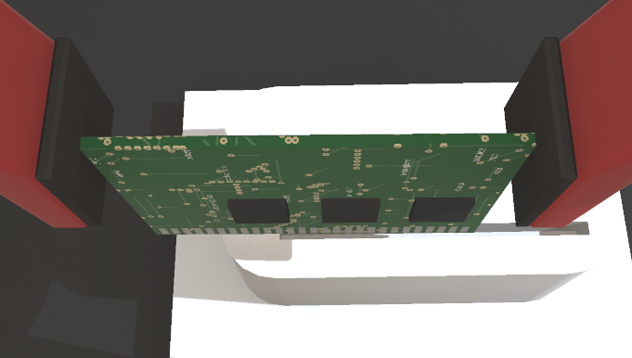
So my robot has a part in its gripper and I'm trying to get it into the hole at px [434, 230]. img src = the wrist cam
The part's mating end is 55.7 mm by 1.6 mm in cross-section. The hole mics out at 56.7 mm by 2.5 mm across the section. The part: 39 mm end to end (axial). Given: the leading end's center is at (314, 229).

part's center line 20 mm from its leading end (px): (311, 191)
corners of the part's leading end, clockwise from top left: (162, 226), (468, 224), (469, 233), (161, 234)
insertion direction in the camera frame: [0.01, 0.33, 0.94]
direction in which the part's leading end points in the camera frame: [0.02, 0.33, 0.95]
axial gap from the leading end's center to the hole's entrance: 4.8 mm
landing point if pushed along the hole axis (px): (315, 237)
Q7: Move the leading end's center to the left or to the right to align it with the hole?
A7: right
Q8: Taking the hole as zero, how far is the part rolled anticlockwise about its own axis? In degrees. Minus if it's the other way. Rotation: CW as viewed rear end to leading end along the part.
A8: -0.8
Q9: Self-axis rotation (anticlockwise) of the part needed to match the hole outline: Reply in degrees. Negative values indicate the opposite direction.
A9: 0.8
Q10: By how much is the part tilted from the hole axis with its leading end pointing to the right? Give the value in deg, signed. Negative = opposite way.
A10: 0.6
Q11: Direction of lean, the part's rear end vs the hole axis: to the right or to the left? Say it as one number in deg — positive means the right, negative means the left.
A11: -0.6
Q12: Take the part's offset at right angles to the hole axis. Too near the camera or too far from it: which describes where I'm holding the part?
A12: Too near the camera.
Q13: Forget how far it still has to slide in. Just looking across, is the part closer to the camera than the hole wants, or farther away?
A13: closer
